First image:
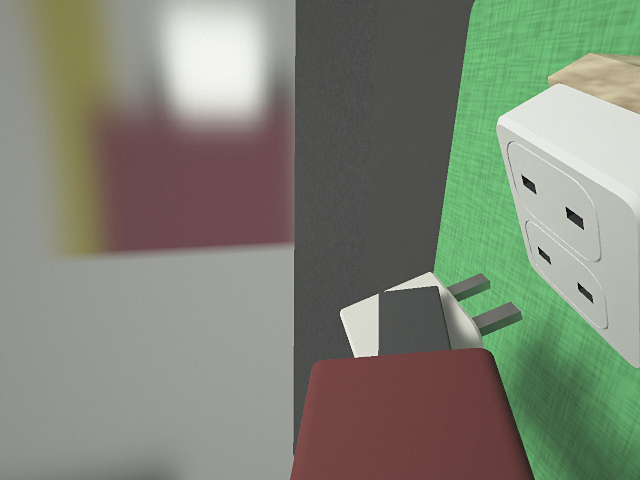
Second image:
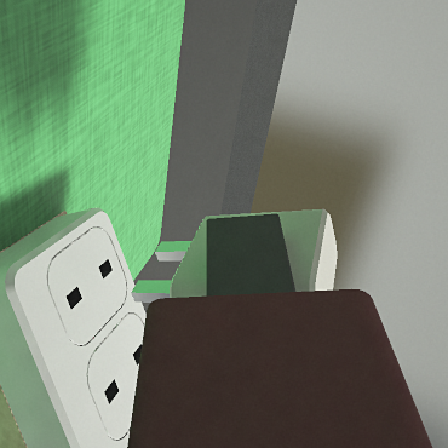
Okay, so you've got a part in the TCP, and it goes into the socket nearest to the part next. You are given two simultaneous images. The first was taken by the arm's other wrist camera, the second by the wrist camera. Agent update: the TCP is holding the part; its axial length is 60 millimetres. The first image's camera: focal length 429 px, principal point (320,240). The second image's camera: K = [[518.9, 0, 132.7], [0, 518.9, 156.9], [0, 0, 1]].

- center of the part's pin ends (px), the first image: (501,294)
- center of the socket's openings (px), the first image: (563,273)
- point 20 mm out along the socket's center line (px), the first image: (514,299)
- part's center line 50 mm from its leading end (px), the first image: (380,345)
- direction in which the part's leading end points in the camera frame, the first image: [0.92, -0.40, -0.02]
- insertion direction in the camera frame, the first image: [0.86, -0.50, -0.10]
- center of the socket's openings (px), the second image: (90,282)
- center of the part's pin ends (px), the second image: (147,270)
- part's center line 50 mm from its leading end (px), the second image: (291,269)
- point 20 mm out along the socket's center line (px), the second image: (135,275)
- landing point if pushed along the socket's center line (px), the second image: (97,277)
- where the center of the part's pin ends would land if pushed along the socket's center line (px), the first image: (555,265)
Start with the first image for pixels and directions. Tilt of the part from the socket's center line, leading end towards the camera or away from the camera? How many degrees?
away, 6°
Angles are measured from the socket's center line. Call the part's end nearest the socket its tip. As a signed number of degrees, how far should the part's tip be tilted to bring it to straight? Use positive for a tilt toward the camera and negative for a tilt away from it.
+6°
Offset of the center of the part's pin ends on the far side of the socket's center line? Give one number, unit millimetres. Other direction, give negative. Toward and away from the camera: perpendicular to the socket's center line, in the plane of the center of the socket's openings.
+2.3
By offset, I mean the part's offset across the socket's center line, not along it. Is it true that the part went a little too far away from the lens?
Yes
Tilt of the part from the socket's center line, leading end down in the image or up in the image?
down
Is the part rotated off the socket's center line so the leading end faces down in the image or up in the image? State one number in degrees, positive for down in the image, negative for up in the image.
+5
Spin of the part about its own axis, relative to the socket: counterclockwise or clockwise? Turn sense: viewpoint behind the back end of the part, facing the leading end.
counterclockwise
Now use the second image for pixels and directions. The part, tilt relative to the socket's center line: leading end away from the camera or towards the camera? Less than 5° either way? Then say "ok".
ok
